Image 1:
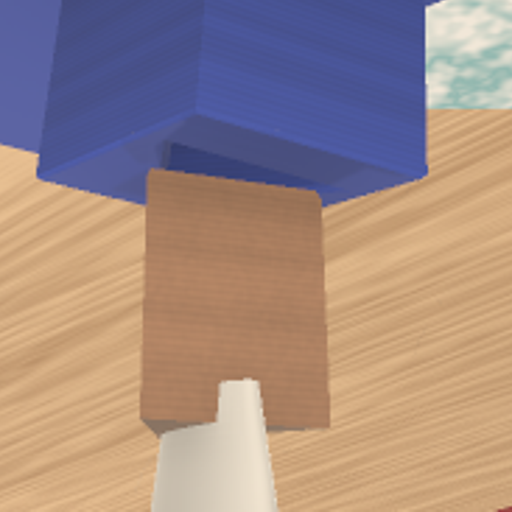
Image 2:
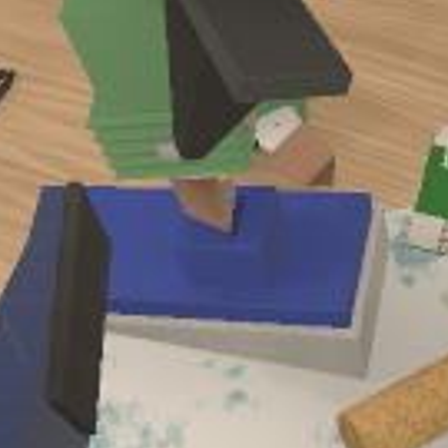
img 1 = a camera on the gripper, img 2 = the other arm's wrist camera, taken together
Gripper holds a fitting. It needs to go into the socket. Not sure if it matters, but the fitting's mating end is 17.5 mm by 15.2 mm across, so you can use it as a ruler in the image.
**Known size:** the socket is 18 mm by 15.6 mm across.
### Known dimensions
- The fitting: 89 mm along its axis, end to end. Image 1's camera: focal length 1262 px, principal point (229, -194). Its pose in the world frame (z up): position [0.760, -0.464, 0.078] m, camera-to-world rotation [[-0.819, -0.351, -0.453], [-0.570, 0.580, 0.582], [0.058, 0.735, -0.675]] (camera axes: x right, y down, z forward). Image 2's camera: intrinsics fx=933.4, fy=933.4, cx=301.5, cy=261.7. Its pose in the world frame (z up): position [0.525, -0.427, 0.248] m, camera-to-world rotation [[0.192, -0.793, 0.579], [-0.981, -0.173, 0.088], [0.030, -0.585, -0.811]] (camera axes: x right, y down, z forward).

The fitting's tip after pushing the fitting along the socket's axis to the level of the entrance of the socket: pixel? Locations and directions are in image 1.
(212, 183)
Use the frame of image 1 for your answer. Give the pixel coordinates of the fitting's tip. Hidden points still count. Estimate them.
(211, 192)
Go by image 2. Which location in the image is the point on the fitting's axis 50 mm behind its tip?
(171, 97)
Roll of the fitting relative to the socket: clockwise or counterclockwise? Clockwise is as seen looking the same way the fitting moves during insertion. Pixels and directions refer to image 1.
counterclockwise
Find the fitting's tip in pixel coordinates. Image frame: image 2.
(217, 212)
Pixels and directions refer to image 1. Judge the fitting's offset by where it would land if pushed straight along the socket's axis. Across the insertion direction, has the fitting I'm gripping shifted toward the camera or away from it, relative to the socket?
It has shifted away from the camera.
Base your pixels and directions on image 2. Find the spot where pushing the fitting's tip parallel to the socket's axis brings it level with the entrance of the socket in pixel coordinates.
(218, 214)
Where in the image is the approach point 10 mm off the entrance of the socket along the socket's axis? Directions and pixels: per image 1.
(216, 294)
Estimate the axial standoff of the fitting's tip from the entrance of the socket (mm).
0.8 mm
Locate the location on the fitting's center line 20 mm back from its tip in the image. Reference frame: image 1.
(210, 433)
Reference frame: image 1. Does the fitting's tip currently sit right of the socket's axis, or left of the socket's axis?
left
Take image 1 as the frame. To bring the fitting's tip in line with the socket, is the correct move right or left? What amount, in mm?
right, 1.1 mm
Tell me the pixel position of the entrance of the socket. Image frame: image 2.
(223, 214)
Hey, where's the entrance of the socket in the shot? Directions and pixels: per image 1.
(223, 179)
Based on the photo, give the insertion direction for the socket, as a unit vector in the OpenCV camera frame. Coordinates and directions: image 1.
[0.07, -0.84, 0.53]
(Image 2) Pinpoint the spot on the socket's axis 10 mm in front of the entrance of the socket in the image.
(215, 192)
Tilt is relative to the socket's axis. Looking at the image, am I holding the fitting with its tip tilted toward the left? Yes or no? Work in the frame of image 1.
Yes
